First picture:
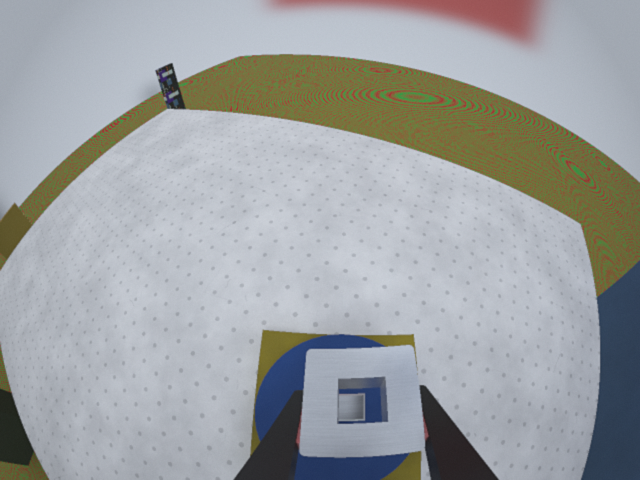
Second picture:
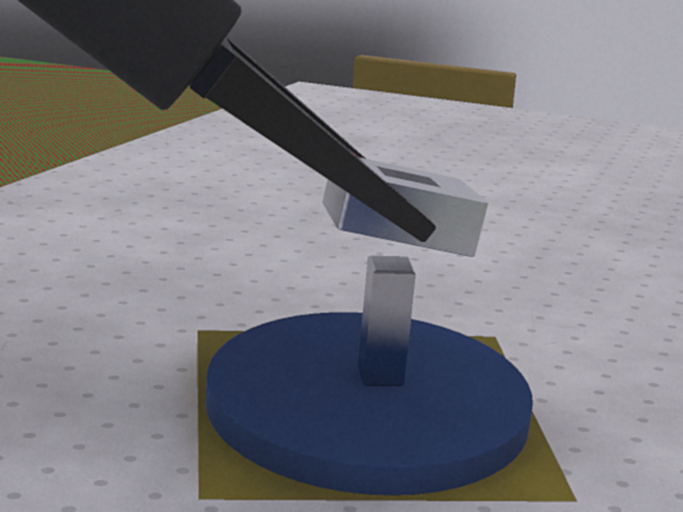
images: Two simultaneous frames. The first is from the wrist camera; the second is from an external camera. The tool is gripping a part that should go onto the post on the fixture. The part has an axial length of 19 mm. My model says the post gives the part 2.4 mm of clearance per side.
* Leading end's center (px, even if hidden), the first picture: (360, 407)
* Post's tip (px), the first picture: (351, 407)
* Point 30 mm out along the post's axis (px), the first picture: (363, 407)
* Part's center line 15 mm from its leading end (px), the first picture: (361, 402)
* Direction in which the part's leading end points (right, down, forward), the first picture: [0.09, 0.74, 0.67]
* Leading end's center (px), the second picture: (395, 228)
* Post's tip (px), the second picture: (391, 263)
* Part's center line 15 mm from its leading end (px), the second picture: (405, 188)
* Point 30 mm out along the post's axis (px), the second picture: (399, 184)
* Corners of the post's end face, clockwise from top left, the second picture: (370, 255), (407, 256), (413, 270), (375, 269)
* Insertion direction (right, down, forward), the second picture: [-0.08, 0.92, 0.37]
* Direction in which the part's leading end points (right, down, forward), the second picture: [-0.23, 0.95, 0.20]
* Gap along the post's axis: 13.9 mm
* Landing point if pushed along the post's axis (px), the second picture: (391, 265)
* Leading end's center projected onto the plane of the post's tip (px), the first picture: (354, 407)
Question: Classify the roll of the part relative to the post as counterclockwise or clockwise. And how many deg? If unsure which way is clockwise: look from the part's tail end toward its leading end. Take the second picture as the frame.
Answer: 0°
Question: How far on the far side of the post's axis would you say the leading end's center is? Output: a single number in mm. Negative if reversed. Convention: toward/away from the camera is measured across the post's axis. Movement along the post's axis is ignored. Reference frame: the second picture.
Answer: -1.9
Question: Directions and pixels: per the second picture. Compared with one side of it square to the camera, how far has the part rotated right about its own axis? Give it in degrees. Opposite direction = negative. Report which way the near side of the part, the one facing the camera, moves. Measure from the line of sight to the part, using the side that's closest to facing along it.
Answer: +12
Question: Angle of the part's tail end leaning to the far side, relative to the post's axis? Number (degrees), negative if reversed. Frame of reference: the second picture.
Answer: +11
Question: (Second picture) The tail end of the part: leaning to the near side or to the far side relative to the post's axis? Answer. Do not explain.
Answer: Far side
